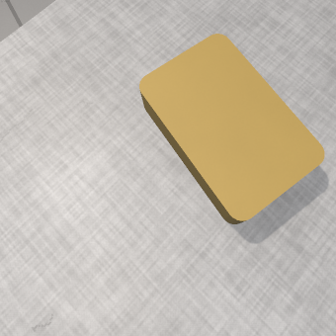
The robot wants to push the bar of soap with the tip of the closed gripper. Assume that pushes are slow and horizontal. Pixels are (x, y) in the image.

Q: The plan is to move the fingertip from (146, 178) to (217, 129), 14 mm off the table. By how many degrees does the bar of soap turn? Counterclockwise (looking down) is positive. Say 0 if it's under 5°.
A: 0
